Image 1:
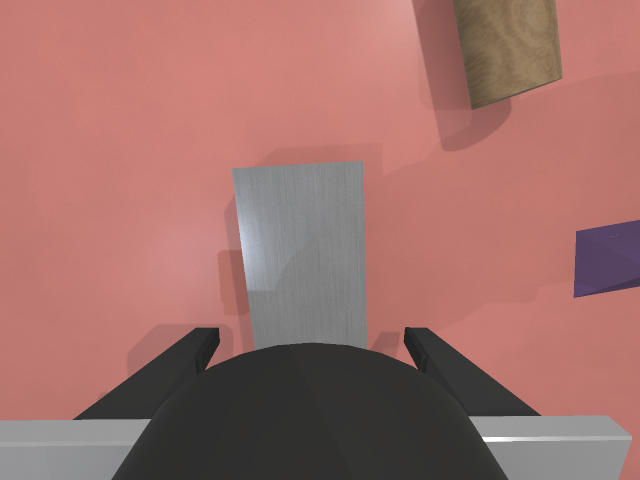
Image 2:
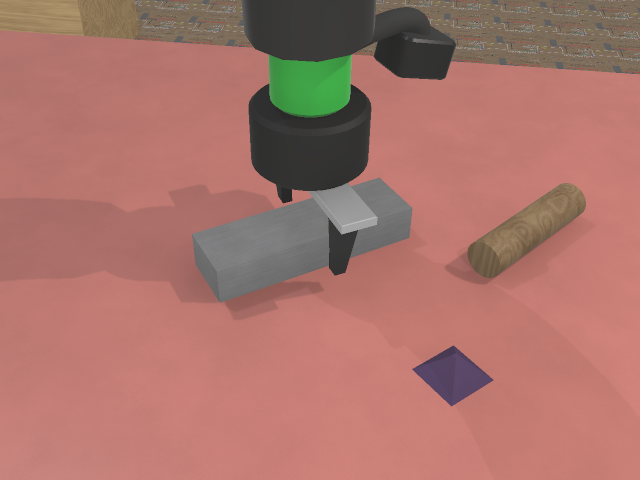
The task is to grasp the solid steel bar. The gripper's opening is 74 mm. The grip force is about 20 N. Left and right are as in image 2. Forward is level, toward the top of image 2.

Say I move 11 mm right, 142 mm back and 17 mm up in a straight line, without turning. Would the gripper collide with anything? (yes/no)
yes
